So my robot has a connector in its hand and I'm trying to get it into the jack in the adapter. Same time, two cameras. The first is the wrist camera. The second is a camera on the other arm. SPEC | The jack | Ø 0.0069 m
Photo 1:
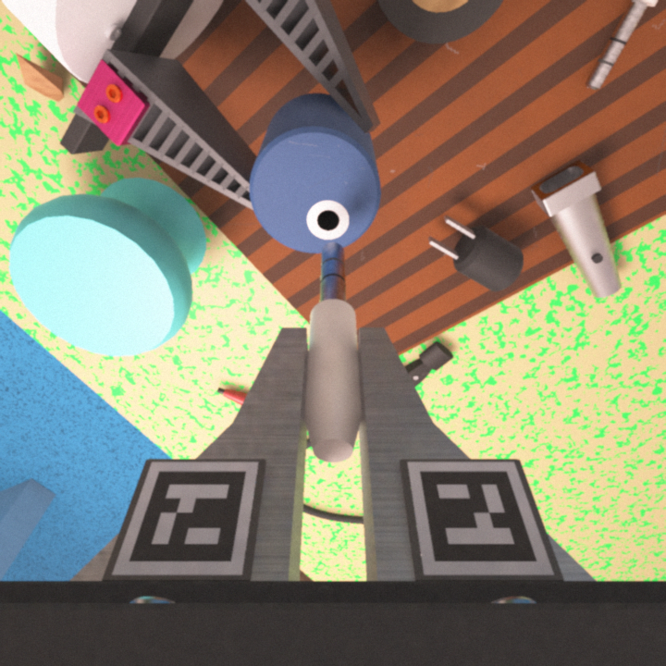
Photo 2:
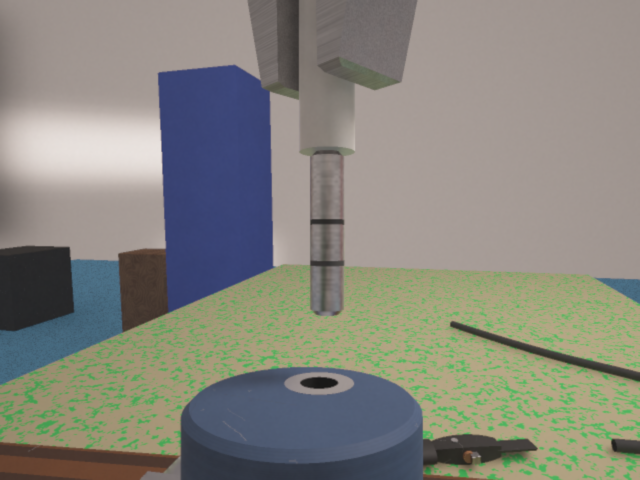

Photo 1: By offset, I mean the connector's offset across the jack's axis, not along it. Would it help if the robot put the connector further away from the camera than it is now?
No
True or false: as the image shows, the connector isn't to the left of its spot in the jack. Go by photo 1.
True
